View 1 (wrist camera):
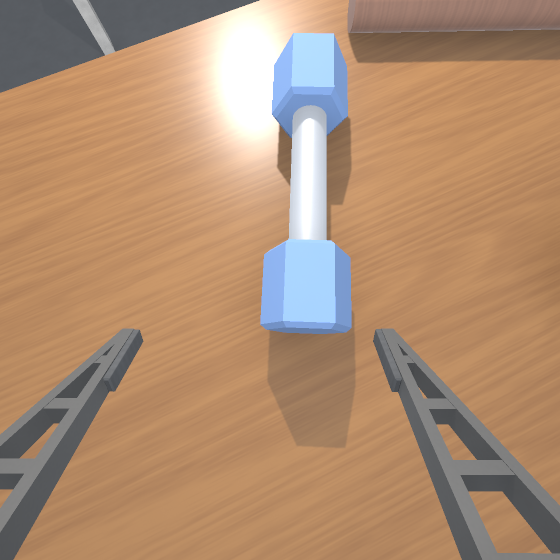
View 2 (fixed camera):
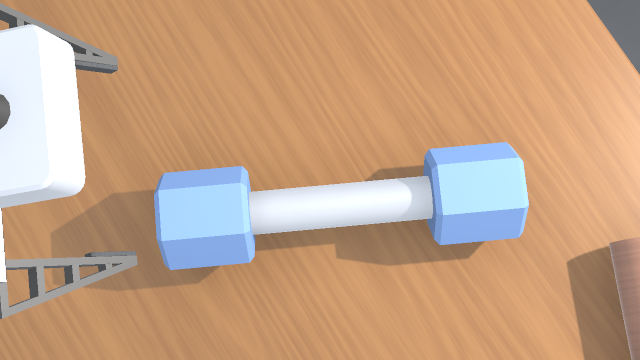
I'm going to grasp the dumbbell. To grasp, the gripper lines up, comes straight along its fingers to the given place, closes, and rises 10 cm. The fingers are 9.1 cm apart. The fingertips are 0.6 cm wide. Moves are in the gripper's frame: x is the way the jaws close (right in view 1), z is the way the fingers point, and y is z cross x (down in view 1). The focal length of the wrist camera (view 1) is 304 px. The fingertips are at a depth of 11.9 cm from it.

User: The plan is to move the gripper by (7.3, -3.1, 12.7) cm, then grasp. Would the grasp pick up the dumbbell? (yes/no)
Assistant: no

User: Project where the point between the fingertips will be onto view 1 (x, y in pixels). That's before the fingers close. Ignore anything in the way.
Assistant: (373, 176)

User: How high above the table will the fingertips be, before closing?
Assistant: 1.8 cm
